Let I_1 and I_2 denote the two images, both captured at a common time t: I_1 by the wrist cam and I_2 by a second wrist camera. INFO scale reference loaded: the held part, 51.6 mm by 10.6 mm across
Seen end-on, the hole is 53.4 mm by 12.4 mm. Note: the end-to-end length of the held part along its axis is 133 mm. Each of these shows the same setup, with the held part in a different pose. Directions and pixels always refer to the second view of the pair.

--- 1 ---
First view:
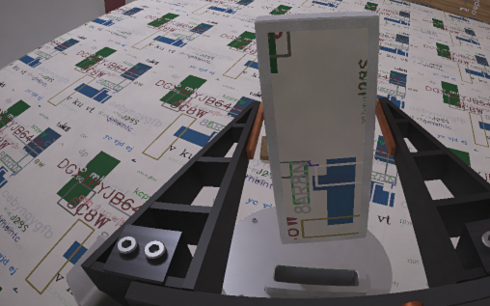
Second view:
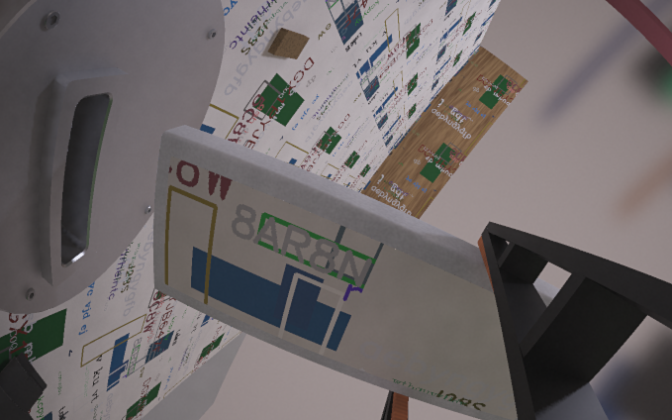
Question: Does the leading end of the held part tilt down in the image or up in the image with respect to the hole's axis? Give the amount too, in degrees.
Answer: down, 7°
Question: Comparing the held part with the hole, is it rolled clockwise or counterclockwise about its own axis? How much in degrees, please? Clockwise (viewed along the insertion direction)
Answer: counterclockwise, 3°
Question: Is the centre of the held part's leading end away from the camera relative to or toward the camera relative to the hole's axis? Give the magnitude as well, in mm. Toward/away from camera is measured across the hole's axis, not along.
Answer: away, 10 mm
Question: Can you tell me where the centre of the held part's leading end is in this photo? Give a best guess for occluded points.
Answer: (163, 212)
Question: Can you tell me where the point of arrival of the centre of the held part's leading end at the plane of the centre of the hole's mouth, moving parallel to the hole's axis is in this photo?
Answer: (108, 174)
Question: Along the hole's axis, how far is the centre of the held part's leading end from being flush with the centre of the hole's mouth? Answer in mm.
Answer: 26 mm

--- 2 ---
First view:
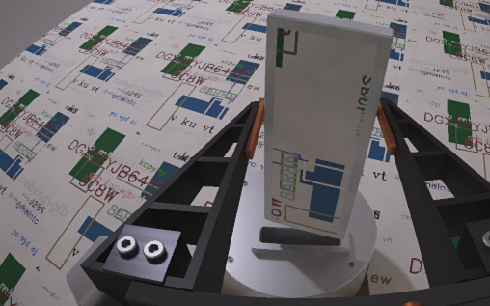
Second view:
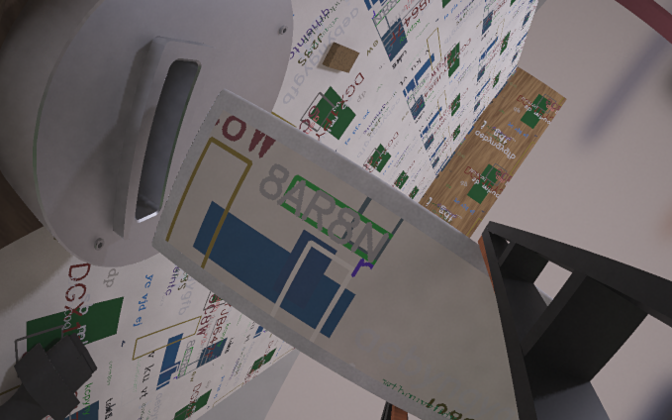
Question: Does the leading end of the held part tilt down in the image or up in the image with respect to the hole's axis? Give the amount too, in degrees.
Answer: up, 2°
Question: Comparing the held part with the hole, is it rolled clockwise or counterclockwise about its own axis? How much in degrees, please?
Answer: clockwise, 14°
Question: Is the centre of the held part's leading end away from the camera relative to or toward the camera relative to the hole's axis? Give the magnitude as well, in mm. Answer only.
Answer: away, 1 mm
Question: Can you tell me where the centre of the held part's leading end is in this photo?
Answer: (188, 169)
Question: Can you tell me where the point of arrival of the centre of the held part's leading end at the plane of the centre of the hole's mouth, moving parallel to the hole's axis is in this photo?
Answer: (160, 151)
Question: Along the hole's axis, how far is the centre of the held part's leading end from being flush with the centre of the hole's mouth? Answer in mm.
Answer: 15 mm

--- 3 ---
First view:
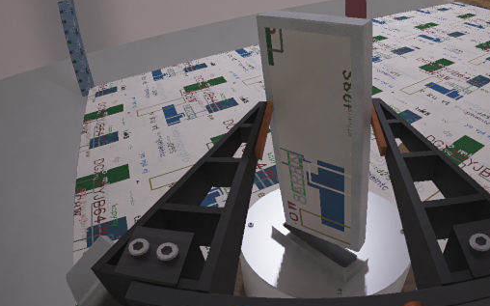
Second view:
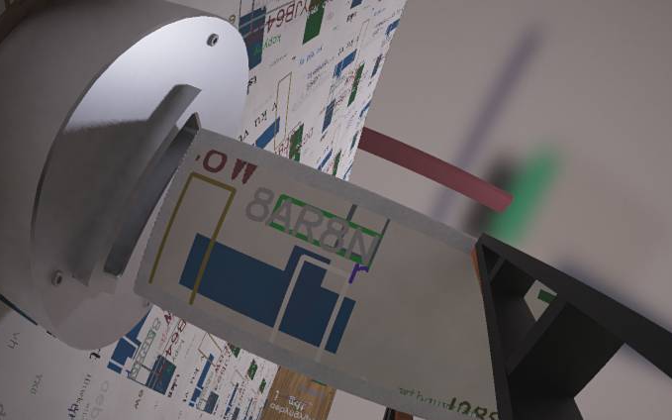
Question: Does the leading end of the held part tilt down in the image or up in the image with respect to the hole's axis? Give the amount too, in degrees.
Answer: down, 2°
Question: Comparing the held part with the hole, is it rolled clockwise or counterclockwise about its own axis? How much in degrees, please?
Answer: counterclockwise, 12°
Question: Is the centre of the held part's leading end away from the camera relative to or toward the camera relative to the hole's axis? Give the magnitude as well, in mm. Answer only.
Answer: away, 2 mm
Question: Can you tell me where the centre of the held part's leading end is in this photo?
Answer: (168, 210)
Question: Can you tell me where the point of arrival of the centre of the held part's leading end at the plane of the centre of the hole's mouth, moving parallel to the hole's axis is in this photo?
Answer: (150, 202)
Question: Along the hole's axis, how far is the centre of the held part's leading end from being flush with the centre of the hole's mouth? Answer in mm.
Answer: 7 mm

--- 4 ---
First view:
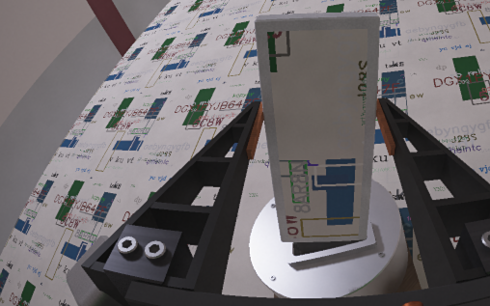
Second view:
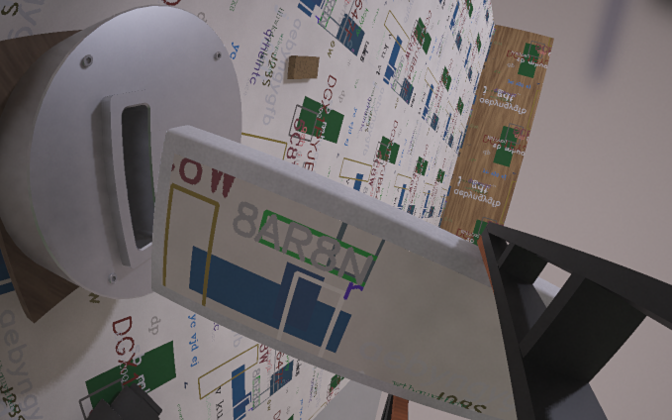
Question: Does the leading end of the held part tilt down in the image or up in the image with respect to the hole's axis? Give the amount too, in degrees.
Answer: up, 11°
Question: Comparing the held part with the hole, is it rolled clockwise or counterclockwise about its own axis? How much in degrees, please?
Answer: clockwise, 3°
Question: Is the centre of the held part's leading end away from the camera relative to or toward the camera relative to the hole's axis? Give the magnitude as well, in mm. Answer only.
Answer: toward, 13 mm
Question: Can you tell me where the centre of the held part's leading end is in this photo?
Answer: (163, 212)
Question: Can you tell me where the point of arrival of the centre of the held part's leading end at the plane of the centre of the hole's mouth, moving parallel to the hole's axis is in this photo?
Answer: (109, 202)
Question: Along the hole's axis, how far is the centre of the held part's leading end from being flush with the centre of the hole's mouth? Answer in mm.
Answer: 31 mm
